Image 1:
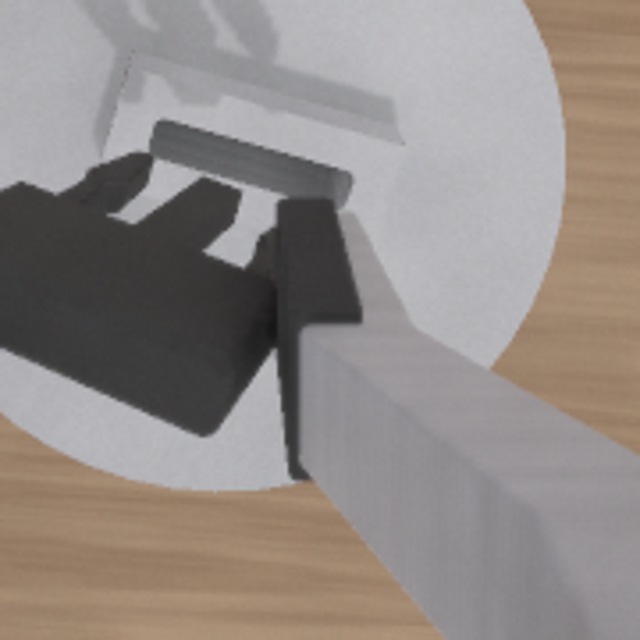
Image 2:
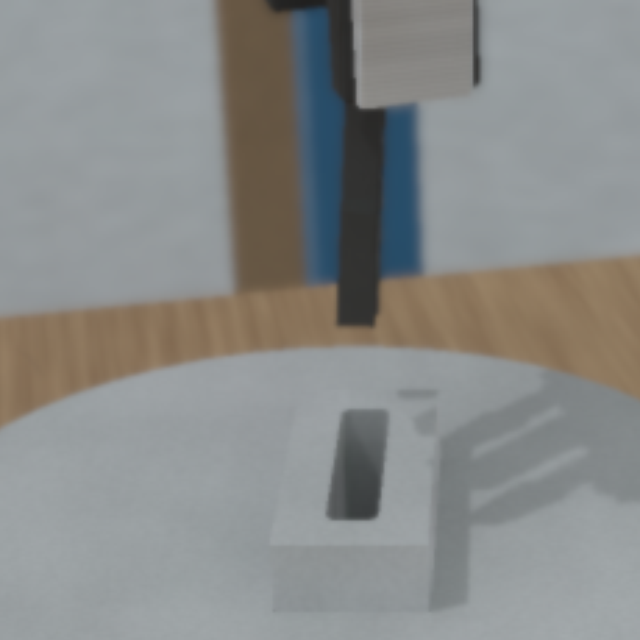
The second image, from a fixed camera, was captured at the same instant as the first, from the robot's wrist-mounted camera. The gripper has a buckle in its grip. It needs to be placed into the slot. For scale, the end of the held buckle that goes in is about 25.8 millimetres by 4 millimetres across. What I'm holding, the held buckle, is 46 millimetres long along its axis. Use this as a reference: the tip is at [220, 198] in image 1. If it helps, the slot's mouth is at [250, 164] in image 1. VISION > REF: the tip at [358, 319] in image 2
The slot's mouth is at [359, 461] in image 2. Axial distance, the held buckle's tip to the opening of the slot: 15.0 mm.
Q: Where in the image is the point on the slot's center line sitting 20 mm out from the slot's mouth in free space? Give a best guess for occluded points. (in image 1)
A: [257, 228]

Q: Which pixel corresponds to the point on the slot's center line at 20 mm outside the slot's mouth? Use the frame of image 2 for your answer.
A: [351, 292]

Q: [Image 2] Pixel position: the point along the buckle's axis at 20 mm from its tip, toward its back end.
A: [365, 134]

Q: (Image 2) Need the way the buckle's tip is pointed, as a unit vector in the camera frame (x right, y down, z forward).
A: [-0.03, 1.00, 0.06]

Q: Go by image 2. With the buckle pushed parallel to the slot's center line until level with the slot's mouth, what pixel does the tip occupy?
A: [364, 444]

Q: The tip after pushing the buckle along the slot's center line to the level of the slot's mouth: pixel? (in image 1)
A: [219, 153]

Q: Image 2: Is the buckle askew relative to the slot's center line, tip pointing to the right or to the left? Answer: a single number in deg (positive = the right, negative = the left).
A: -5

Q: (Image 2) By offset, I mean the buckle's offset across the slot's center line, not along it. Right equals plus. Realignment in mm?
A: -0.7 mm

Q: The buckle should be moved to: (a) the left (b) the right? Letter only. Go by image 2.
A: a

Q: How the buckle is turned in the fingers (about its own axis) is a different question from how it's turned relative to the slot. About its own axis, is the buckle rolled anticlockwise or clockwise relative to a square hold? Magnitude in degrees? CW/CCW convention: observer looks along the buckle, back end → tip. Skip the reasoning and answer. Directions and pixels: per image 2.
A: clockwise, 16 deg

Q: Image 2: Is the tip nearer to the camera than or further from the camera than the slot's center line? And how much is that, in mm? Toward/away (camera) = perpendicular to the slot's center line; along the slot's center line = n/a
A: further, 4.4 mm

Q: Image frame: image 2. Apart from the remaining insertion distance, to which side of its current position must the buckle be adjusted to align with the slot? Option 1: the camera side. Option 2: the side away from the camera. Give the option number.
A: 1

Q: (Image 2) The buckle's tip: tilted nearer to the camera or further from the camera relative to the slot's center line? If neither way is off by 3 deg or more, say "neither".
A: nearer

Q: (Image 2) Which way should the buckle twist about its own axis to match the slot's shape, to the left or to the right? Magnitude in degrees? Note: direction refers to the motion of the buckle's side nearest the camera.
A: left, 2 deg

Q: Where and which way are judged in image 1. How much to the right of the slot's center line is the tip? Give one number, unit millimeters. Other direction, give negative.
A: -4.1

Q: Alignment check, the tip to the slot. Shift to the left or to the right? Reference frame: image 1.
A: right
